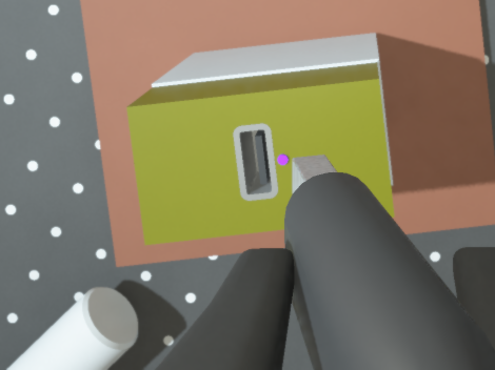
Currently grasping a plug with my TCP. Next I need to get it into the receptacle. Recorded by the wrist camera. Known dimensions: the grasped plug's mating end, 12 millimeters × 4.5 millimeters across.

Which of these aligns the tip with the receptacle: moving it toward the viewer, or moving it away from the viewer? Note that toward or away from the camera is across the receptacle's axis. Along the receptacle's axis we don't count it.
away

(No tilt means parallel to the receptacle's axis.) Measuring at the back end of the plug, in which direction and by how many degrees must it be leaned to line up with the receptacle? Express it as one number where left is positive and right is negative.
+14°

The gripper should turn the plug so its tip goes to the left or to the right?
So the tip goes to the right.

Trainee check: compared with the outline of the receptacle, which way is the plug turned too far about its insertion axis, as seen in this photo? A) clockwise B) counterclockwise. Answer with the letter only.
A

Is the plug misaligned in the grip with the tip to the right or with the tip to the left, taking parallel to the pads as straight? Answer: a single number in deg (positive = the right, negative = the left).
-16

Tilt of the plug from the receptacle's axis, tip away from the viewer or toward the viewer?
away

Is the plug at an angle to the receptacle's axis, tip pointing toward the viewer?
no

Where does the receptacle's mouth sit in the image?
(255, 162)

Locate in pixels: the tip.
(309, 201)

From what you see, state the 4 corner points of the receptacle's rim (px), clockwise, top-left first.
(239, 132), (264, 129), (272, 192), (246, 194)

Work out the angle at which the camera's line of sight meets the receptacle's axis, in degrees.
22

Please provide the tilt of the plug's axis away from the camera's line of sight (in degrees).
23

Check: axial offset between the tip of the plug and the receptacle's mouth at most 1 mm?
no

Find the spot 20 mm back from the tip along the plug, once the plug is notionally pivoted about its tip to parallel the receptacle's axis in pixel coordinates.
(293, 283)

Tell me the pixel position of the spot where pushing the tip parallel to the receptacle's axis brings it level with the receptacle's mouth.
(325, 113)
